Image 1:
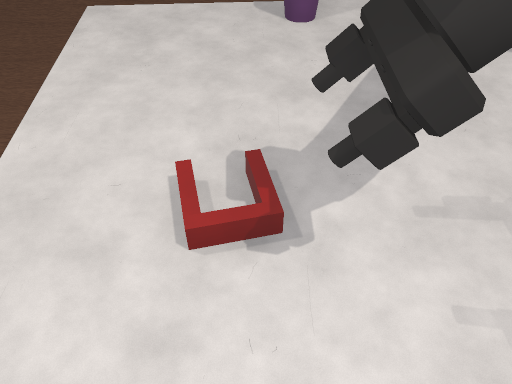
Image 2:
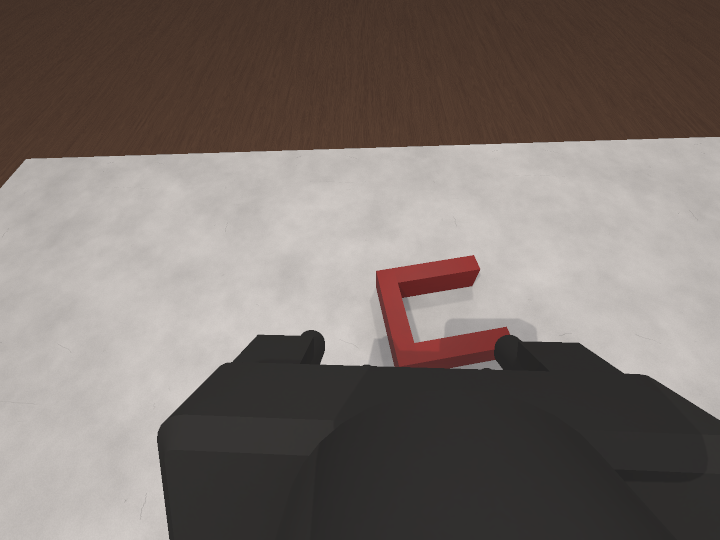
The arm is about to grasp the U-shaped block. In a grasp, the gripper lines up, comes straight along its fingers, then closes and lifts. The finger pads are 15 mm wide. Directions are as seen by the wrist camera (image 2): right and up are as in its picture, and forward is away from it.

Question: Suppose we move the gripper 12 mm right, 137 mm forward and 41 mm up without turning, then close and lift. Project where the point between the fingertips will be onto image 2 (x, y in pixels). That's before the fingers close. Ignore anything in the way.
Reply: (399, 262)

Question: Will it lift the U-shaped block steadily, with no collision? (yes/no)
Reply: no

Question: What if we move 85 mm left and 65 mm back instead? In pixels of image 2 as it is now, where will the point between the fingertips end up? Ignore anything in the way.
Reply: (109, 407)

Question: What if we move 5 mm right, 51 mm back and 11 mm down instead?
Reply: (449, 424)
